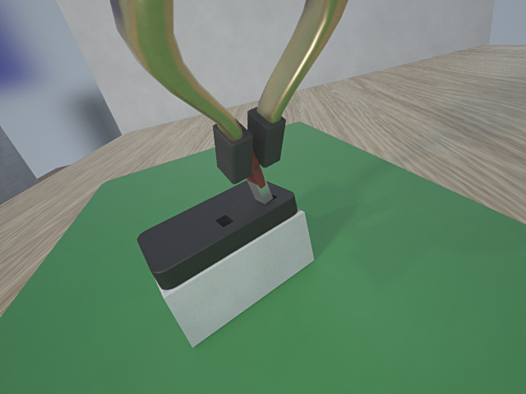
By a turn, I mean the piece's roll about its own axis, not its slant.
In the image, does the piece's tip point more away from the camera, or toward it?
Away
